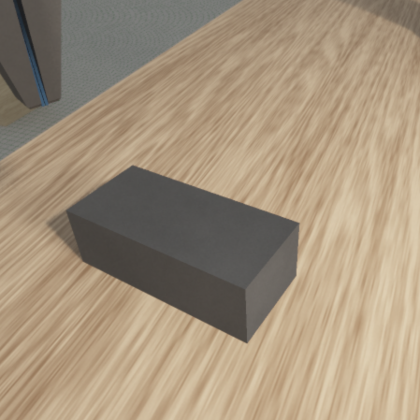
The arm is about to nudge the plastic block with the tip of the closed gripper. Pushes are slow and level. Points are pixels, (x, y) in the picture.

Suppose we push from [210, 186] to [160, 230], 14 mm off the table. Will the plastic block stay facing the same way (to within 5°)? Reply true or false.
false
